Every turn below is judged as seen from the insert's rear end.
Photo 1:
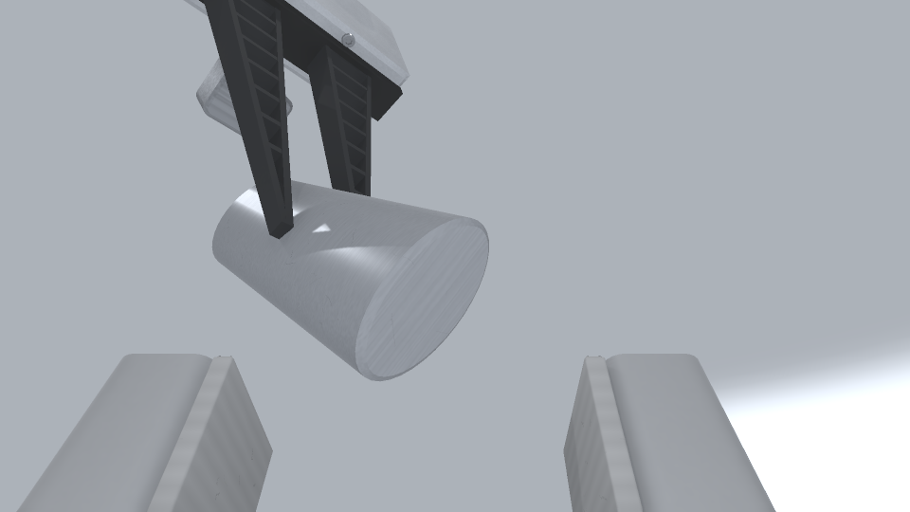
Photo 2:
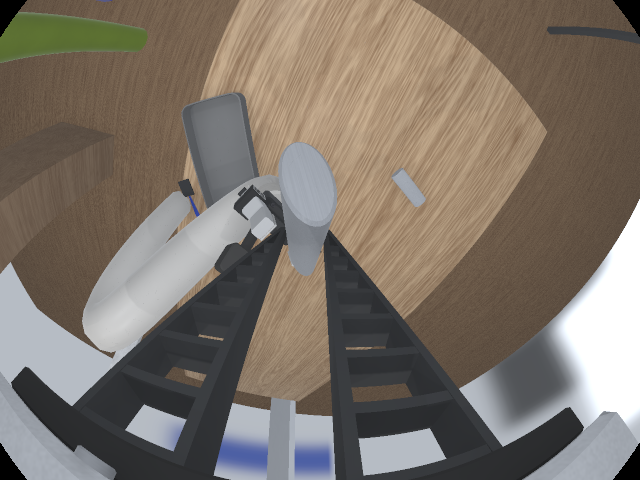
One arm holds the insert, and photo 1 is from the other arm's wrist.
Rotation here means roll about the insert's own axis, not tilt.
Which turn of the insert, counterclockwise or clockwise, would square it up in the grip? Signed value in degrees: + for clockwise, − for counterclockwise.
17

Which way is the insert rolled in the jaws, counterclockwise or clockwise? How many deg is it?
17° counterclockwise

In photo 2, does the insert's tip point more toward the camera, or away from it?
away
